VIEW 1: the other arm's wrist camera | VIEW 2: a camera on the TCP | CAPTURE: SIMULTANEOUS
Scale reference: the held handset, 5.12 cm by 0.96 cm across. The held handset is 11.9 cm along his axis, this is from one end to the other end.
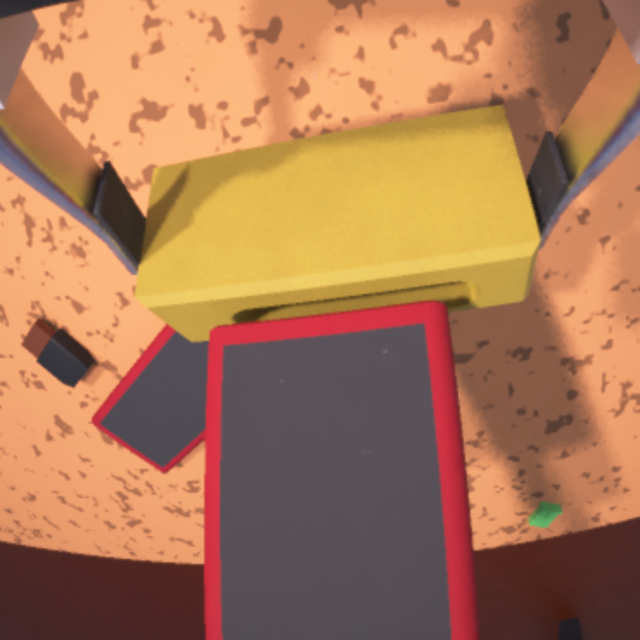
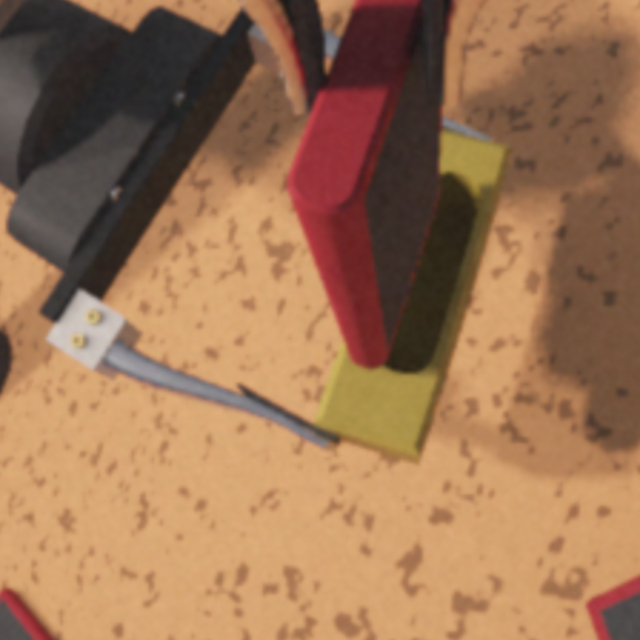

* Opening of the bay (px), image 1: (354, 309)
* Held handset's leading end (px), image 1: (324, 320)
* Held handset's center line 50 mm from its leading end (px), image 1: (334, 565)
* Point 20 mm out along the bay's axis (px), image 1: (359, 395)
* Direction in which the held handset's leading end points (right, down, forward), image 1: [-0.04, -0.85, 0.52]
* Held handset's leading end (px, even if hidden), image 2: (395, 274)
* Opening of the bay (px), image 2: (430, 270)
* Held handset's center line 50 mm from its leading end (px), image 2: (389, 209)
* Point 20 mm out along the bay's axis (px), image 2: (431, 247)
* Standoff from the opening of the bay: 5.0 mm
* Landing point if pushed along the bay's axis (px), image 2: (395, 279)
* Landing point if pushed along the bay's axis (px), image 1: (324, 298)

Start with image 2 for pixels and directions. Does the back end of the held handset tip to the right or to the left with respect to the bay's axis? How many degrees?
0°

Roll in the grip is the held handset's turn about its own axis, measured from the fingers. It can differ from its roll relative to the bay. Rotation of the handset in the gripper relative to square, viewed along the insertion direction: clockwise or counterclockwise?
Clockwise

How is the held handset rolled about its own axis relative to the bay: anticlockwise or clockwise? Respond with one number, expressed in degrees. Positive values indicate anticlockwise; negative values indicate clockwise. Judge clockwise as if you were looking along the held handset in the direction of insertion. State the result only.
0

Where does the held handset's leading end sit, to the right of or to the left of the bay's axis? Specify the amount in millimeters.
Left, 9.0 mm

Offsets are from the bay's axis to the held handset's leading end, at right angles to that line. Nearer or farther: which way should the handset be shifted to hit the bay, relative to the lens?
Farther

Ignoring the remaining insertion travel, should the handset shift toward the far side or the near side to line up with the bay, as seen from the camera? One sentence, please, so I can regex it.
It should shift toward the far side.

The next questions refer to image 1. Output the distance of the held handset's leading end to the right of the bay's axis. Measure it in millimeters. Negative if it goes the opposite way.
-6.5

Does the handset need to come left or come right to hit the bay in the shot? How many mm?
Right, 6.5 mm

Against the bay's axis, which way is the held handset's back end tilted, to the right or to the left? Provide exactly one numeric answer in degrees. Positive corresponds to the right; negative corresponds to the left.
0

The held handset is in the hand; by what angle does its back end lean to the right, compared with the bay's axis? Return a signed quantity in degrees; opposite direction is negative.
0
